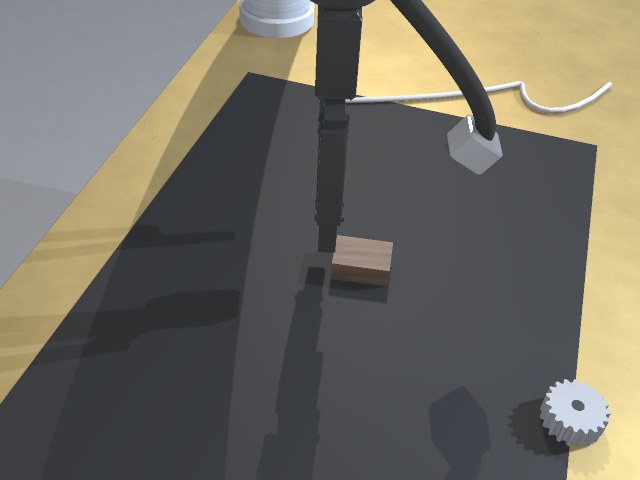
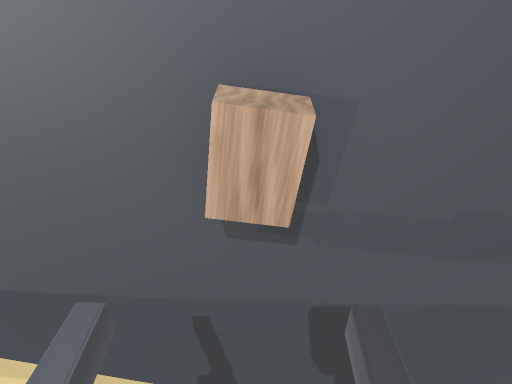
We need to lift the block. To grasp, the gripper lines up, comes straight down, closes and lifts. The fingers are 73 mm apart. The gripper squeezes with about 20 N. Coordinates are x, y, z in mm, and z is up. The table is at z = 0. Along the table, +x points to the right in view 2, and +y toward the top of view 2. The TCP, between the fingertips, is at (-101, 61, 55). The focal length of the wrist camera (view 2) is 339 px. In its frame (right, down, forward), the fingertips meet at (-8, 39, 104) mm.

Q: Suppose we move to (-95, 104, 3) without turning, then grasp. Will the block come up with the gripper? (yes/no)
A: yes

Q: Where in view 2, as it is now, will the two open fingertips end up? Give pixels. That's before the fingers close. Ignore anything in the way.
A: (153, 120) and (355, 121)

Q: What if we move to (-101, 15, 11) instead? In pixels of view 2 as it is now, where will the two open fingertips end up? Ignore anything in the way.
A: (166, 296) and (315, 299)

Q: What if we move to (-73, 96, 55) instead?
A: (186, 229) and (483, 233)

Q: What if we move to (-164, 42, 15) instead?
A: (14, 261) and (178, 264)

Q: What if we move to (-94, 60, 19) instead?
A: (162, 240) and (345, 242)
